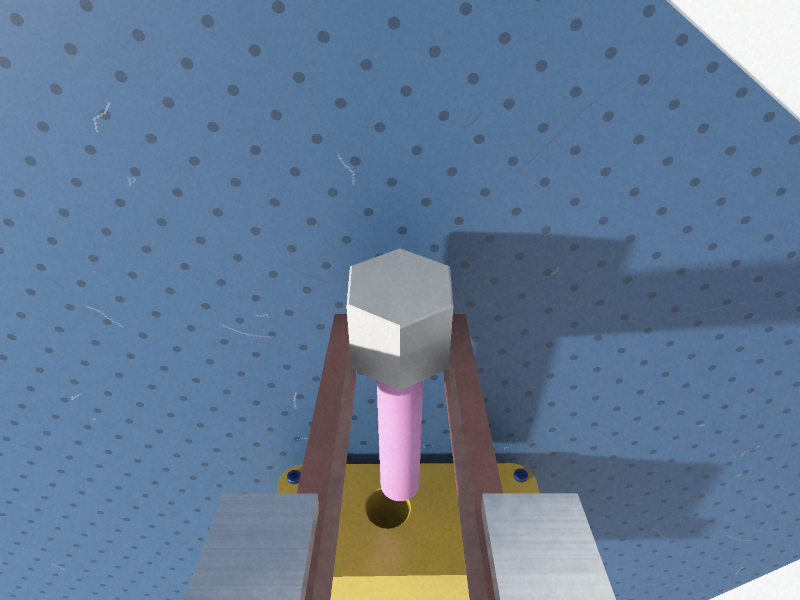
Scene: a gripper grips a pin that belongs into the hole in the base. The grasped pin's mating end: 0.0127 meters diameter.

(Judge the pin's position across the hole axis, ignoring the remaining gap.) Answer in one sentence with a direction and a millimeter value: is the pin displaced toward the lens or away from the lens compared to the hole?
It is displaced 2 mm away from the lens.
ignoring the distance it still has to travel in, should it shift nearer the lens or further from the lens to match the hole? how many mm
nearer the lens, 2 mm
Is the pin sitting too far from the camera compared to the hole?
Yes
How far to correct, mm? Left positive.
4 mm
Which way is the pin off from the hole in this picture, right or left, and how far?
Right, 4 mm
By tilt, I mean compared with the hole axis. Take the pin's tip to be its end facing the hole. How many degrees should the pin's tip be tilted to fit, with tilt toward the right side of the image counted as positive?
-2°
